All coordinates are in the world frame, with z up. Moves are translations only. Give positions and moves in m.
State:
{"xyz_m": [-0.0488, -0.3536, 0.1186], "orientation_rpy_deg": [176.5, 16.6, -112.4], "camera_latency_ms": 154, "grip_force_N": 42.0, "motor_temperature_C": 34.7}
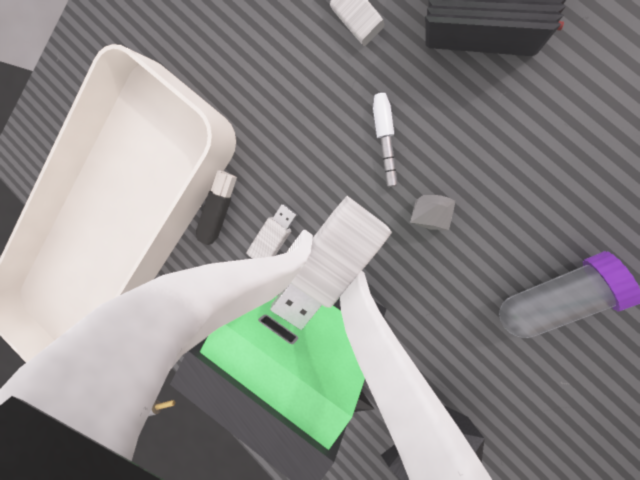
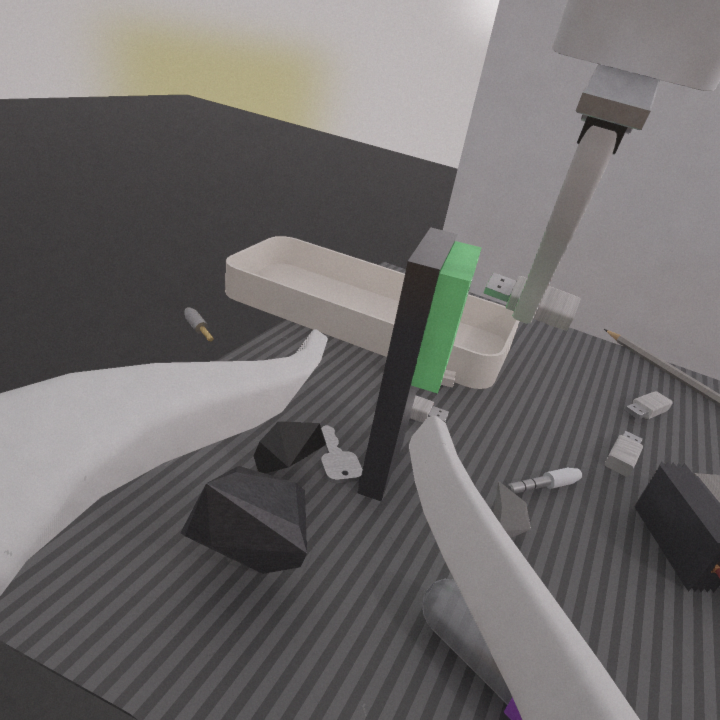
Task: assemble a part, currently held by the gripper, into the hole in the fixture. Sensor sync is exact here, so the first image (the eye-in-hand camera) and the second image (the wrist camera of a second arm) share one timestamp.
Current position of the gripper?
[-0.0488, -0.3536, 0.1186]
